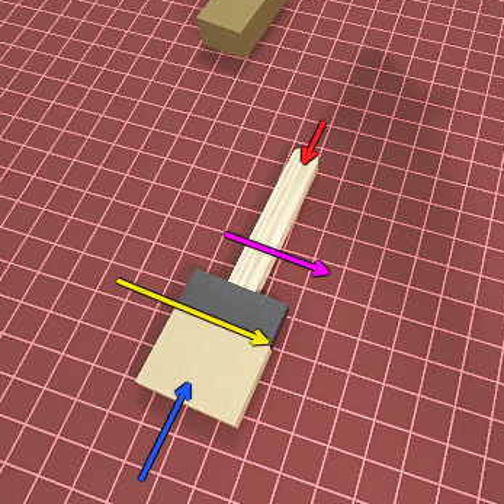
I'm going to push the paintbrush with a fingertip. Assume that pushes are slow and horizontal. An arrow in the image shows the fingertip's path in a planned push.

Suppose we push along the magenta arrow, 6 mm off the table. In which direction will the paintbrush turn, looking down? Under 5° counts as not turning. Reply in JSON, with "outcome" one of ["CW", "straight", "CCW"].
{"outcome": "CW"}
